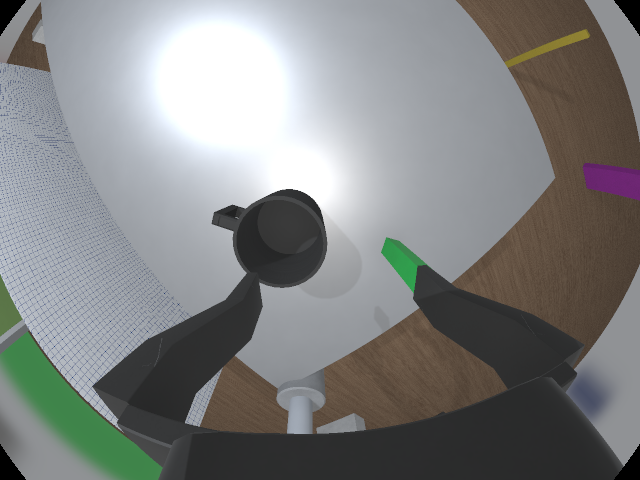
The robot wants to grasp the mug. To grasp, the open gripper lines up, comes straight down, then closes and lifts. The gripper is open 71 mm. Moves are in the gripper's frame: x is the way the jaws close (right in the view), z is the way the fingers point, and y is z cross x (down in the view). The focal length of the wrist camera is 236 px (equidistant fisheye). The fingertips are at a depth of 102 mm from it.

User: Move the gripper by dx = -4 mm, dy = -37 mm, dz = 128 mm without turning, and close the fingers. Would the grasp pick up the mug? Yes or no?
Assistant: No
